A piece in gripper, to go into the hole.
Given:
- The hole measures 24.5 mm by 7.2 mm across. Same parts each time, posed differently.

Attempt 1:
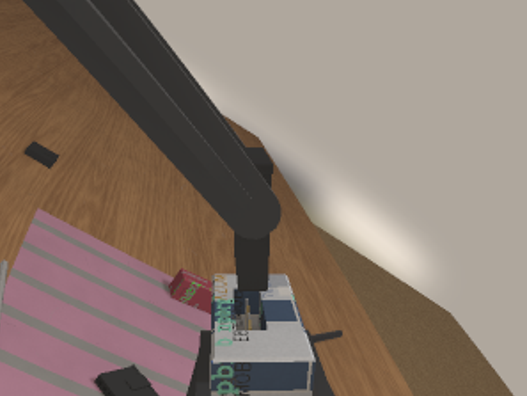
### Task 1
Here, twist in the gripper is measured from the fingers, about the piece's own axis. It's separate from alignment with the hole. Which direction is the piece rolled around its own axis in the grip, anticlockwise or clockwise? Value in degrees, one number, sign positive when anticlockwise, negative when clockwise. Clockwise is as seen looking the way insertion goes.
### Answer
0

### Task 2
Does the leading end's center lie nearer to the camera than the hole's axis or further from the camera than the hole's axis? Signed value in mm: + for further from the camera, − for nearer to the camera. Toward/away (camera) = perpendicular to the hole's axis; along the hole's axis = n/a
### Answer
0.0

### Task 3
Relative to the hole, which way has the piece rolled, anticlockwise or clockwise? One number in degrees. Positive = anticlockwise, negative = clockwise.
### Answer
0

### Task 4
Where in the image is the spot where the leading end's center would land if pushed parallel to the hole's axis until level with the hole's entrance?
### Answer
(248, 307)

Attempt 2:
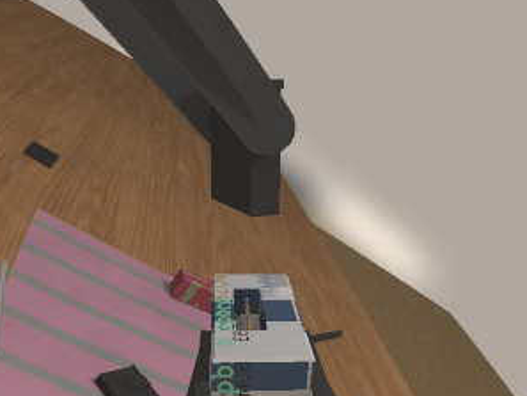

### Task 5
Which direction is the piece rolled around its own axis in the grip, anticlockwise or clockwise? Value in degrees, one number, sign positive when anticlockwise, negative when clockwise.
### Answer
0

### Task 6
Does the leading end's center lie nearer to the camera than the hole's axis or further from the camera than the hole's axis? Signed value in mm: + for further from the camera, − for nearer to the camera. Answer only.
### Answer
-1.8

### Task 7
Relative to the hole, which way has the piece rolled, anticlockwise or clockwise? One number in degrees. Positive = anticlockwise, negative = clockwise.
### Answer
21

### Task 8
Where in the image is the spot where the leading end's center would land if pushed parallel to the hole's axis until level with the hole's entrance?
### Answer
(240, 310)

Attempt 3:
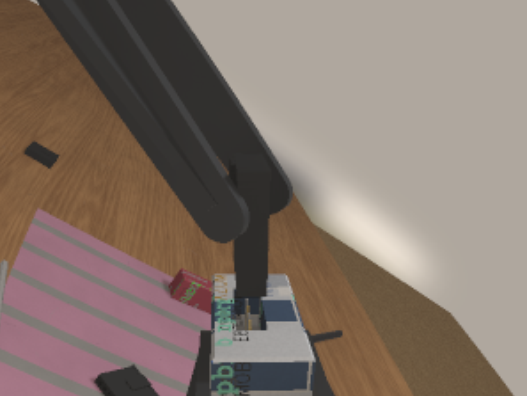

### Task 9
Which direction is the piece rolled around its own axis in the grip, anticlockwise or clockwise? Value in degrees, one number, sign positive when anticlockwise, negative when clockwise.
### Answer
29

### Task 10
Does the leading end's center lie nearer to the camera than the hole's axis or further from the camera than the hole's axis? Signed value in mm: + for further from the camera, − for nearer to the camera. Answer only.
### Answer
-0.1

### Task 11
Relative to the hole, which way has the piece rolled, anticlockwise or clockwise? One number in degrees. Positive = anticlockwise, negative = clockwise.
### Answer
0

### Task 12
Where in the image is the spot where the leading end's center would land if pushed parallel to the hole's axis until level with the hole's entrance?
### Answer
(248, 307)

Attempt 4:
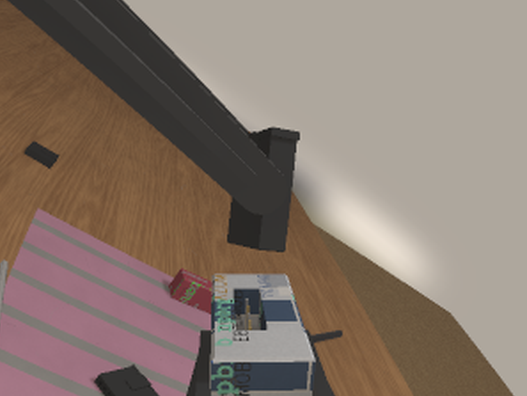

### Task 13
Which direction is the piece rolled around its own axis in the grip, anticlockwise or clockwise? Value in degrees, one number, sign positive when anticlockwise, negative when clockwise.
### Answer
15

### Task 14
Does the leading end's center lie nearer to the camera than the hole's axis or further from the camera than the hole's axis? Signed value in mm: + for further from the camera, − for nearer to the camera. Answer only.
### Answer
6.9

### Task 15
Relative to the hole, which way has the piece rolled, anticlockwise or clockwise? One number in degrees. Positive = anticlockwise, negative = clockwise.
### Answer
16

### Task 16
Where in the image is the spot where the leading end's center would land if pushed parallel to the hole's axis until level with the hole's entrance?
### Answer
(252, 296)
